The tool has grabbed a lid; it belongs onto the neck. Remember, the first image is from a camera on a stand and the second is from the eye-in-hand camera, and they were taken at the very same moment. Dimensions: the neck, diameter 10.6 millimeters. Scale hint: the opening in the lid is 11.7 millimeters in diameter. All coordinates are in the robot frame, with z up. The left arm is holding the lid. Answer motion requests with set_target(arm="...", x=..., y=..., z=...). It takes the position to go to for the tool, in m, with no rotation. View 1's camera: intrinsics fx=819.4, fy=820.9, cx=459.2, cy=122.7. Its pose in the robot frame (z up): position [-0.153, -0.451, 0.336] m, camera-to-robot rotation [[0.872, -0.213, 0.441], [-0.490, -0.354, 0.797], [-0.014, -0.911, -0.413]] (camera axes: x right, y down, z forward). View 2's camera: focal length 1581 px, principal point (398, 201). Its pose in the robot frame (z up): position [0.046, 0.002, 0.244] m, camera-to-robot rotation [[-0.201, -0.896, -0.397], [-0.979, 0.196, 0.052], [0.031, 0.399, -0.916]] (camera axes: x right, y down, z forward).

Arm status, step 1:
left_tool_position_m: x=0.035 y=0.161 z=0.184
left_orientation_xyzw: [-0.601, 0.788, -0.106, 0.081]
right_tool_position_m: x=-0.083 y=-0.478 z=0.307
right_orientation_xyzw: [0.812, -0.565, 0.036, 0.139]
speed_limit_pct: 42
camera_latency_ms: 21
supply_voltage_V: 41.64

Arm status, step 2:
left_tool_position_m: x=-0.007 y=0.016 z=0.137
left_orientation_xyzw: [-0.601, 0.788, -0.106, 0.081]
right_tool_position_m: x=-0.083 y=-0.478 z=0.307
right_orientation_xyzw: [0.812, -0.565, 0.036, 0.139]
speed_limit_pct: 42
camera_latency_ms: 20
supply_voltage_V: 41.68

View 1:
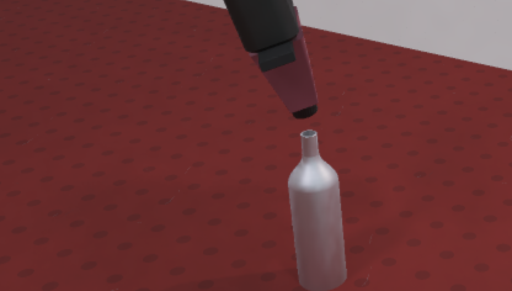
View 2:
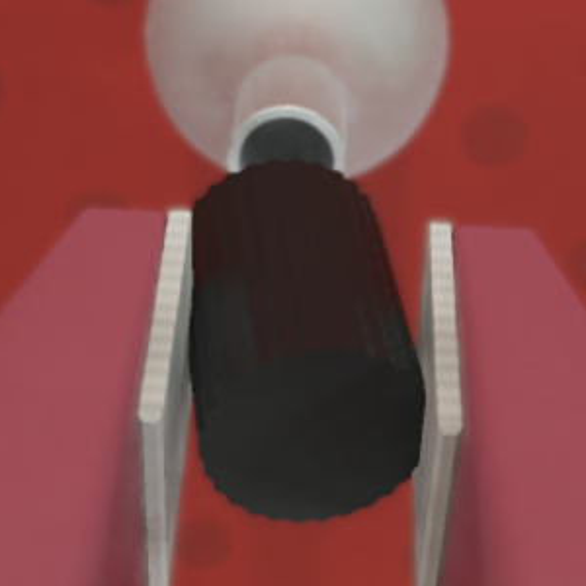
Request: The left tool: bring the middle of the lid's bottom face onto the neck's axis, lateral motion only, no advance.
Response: set_target(arm="left", x=-0.006, y=0.016, z=0.137)

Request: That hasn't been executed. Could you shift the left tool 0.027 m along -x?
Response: set_target(arm="left", x=-0.034, y=0.016, z=0.137)

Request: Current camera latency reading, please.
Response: 20 ms
